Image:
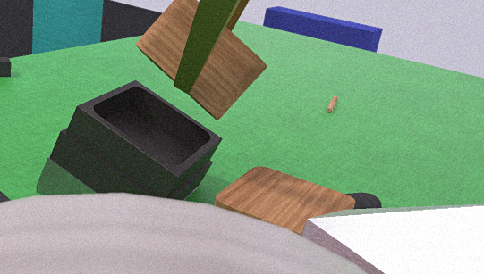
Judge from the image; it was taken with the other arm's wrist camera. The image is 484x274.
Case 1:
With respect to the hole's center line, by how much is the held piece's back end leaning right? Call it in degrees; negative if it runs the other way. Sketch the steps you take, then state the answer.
Leading end at [178, 84]
30 mm back along its center line: [219, 39]
If it were straight, that would be at [205, 33]
The difference has a component of 15.5 px right
At about 2.05 px/mm, that's 15.5 / 2.05 = 7.6 mm
Its back end leans asin(7.6 / 30) = 15° that way, so its leading end points left
So: 15
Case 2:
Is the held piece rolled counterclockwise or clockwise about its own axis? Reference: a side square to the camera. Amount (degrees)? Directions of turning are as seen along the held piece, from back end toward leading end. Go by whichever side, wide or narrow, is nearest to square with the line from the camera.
clockwise, 4°
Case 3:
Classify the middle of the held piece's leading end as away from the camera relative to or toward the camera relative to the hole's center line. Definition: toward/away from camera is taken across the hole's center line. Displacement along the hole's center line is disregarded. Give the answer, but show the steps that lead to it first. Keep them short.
Leading end at [178, 84], hole at [154, 122]
Gap along the axis ≈ 26.3 mm
Pushed straight in, it lands at [157, 125]
Its miss has a component of 1.6 px toward the camera
Scale that way ≈ 0.87 px/mm
Offset = 1.6 / 0.87 = 1.8 mm
So: toward
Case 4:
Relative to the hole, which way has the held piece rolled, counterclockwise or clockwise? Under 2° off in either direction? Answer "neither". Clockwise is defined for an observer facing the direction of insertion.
counterclockwise
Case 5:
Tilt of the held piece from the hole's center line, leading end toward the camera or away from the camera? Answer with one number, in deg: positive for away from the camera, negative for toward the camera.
-24
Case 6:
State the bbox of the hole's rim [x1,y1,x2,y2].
[88, 84, 214, 168]
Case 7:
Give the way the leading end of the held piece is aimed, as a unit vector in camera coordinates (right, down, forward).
[-0.67, 0.74, 0.10]
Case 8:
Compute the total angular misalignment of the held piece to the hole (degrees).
28°
